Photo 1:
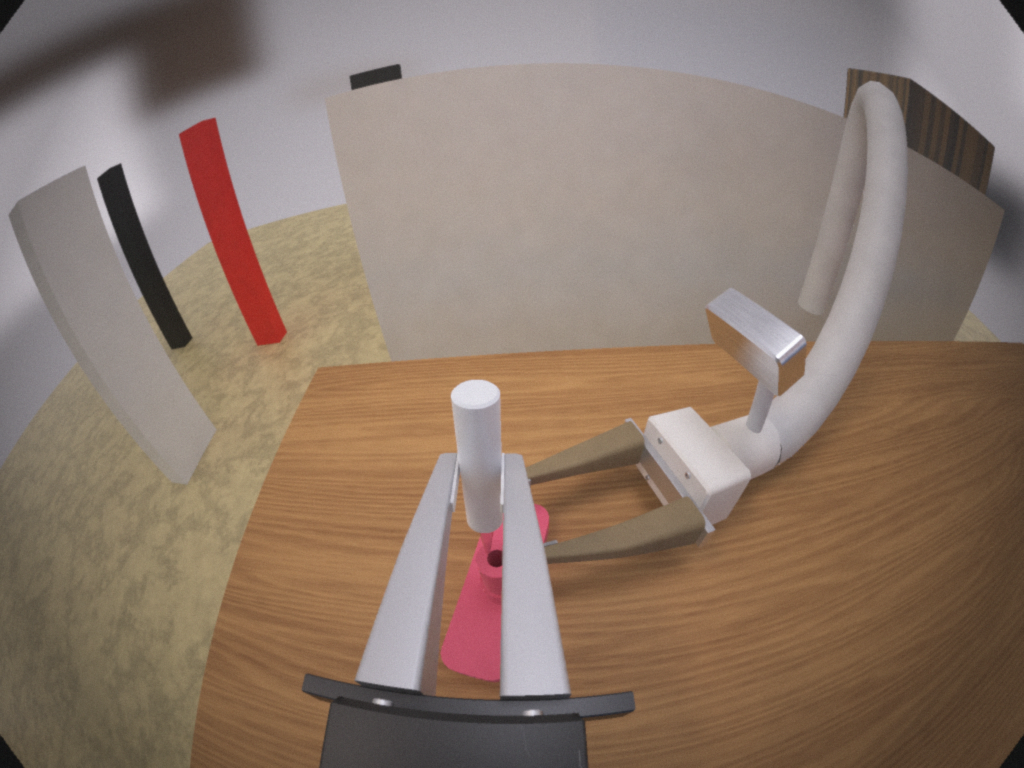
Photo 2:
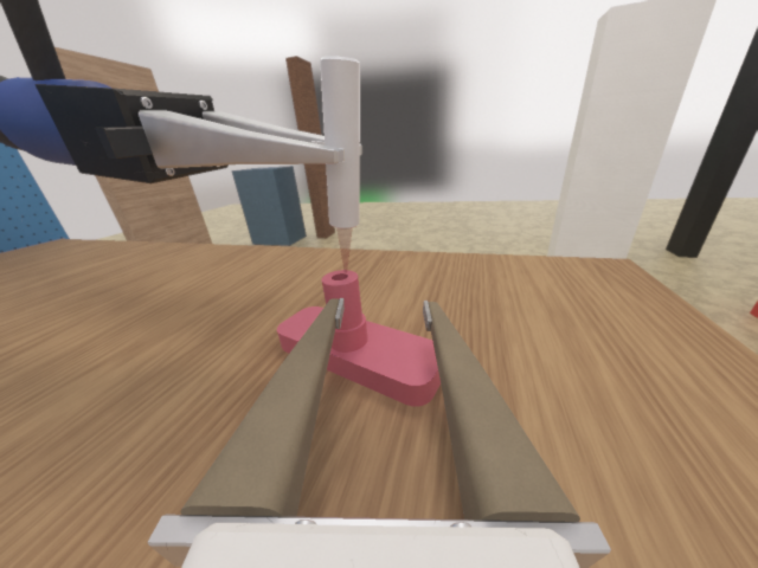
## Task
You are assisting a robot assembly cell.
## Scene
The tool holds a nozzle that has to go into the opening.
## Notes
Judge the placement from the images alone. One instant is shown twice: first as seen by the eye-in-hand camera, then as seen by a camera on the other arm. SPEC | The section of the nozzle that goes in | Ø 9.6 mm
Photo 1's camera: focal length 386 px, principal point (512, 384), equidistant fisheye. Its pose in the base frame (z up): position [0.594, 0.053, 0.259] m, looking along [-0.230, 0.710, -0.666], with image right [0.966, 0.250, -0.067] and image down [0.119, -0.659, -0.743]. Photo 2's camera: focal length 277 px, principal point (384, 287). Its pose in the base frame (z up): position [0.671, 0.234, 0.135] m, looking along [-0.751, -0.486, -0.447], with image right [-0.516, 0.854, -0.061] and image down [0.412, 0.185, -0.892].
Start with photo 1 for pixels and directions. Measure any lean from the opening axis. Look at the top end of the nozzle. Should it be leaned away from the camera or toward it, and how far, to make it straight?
Toward the camera, 7 degrees
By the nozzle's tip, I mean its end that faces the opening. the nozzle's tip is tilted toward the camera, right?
yes
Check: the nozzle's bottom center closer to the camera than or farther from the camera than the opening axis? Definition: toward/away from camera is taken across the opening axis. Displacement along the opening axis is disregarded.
Farther
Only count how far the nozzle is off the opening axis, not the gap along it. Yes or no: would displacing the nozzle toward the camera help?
Yes
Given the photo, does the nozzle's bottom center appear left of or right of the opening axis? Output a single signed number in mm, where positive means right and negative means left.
-3.6
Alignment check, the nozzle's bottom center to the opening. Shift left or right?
Right
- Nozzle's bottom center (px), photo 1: (488, 553)
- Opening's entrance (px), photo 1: (496, 558)
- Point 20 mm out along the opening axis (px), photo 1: (492, 543)
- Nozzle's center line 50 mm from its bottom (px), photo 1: (483, 494)
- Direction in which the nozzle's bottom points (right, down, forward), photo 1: [0.00, 0.83, 0.56]
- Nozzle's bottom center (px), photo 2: (345, 272)
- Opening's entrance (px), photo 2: (339, 276)
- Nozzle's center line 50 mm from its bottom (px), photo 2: (343, 190)
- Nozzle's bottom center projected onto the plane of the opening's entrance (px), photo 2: (346, 274)
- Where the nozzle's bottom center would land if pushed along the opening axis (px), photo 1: (488, 554)
